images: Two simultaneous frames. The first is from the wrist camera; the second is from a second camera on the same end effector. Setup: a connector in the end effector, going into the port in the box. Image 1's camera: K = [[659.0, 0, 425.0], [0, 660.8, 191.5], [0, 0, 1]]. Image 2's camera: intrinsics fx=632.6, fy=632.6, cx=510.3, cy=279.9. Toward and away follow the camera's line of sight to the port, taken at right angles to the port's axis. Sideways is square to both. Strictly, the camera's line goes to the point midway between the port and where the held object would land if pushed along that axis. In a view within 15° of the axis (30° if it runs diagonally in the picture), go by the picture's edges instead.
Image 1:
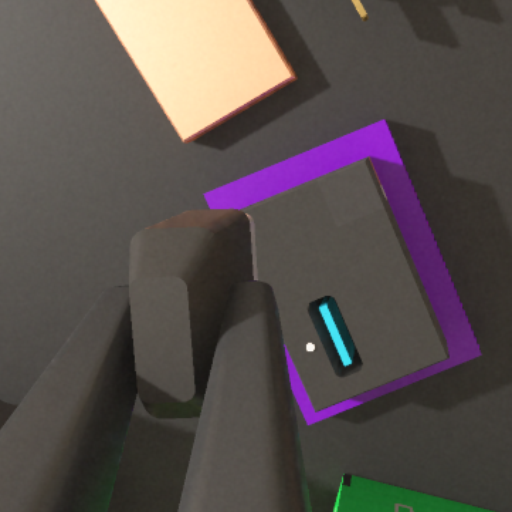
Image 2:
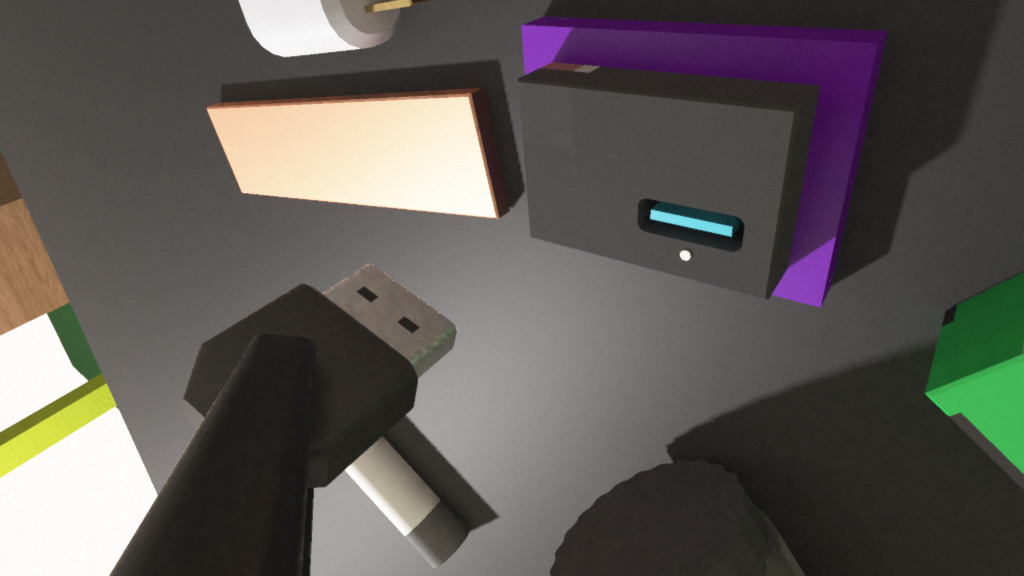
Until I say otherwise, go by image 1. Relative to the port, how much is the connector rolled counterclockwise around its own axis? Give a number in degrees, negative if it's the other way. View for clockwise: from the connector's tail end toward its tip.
-20.3

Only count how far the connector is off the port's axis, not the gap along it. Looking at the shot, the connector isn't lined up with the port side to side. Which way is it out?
Left

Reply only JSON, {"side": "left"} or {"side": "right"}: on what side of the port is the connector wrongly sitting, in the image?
{"side": "left"}

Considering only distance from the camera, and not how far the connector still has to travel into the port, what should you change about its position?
Move it farther from the camera

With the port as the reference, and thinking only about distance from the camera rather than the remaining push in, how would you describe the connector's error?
Closer to the camera than the target

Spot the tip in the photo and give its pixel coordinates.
(238, 271)

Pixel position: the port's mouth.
(335, 336)

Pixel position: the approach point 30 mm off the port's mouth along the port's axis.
(318, 388)

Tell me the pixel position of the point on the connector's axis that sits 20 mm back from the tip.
(200, 305)

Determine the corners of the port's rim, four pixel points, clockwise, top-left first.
(304, 304), (332, 293), (365, 368), (338, 379)

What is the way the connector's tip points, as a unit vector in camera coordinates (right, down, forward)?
[-0.03, -0.11, 0.99]

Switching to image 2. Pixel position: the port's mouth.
(688, 224)

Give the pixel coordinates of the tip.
(410, 305)

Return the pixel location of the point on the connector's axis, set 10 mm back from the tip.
(364, 339)

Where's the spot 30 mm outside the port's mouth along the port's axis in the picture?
(609, 309)

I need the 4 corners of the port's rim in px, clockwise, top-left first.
(638, 196), (745, 218), (741, 254), (637, 230)

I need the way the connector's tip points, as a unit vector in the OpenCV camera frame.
[0.58, -0.48, 0.66]

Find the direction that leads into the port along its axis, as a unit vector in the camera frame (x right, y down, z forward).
[0.58, -0.48, 0.66]

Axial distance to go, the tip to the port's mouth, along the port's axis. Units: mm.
43.9 mm

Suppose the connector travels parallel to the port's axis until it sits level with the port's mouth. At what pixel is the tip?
(556, 196)

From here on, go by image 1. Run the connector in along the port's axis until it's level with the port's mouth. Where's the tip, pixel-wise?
(286, 228)
